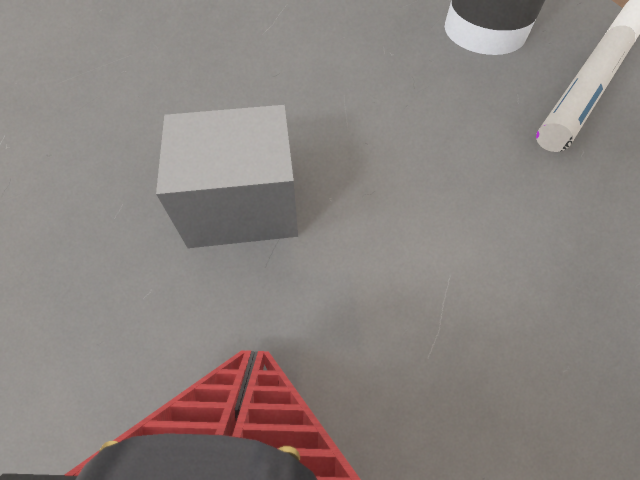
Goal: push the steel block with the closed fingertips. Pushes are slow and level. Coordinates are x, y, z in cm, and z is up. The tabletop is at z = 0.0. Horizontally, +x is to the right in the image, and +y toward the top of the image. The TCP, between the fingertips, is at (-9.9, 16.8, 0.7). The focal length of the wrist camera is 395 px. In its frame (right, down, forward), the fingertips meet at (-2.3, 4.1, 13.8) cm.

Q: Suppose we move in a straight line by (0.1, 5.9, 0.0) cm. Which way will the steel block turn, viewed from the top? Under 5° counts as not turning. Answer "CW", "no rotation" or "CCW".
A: CCW
